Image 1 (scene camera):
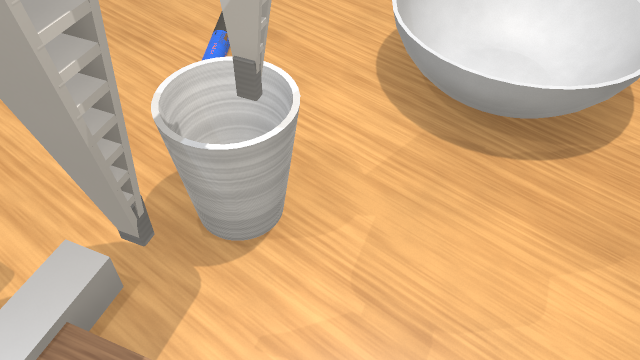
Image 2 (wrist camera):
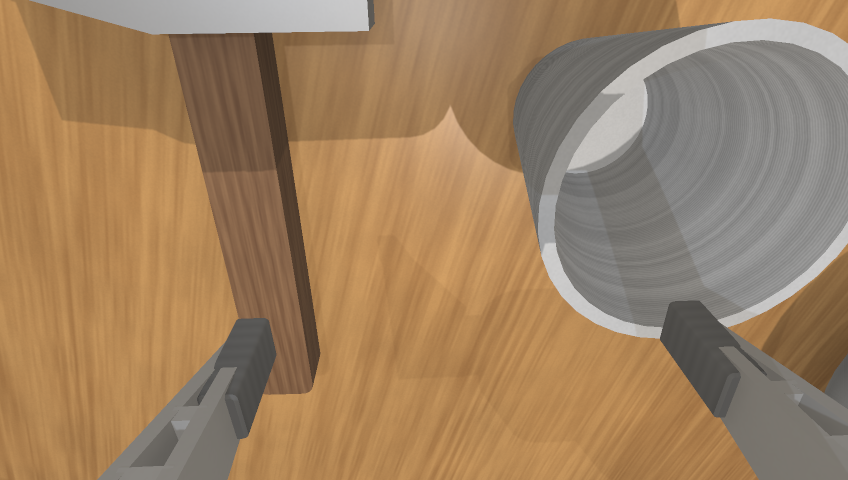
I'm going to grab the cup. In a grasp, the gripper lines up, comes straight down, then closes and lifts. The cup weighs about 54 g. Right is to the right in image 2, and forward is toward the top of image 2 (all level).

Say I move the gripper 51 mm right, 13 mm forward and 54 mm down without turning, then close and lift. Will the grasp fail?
No

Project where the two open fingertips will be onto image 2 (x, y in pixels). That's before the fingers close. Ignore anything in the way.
(490, 176) and (758, 166)

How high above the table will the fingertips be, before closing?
42 mm

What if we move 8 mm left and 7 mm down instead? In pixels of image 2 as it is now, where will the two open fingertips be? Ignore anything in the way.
(245, 316) and (613, 301)

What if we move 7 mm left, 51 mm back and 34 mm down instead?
(302, 393) and (551, 383)

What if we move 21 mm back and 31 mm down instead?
(311, 322) and (593, 311)
